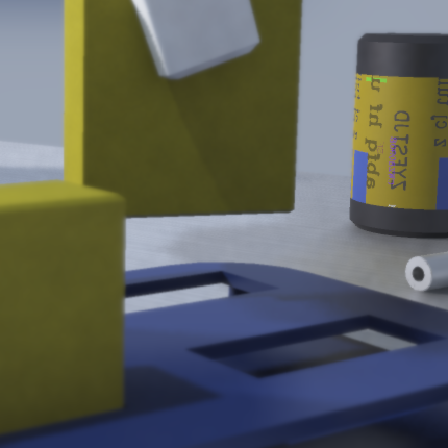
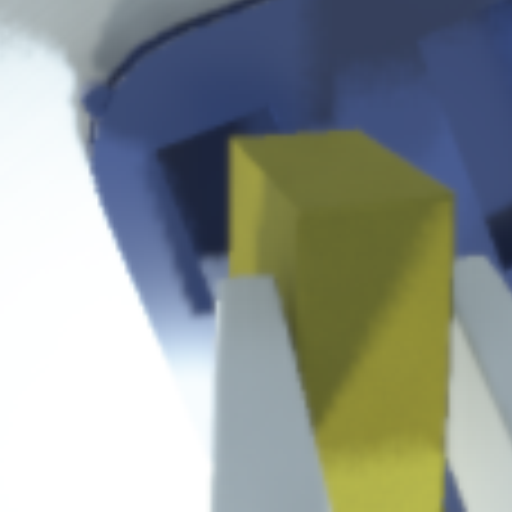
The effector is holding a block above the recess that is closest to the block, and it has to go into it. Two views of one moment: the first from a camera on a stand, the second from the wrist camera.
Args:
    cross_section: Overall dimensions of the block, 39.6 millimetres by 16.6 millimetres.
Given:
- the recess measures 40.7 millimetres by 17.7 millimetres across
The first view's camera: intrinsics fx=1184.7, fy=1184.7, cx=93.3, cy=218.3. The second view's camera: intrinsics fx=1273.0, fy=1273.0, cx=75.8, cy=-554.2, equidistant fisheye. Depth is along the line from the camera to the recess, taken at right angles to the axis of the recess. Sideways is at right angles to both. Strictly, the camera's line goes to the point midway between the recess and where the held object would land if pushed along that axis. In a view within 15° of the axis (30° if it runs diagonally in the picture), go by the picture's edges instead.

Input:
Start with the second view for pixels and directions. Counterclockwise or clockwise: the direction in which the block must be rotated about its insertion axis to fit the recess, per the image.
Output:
counterclockwise

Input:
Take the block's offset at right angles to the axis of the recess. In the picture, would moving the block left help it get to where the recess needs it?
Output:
Yes
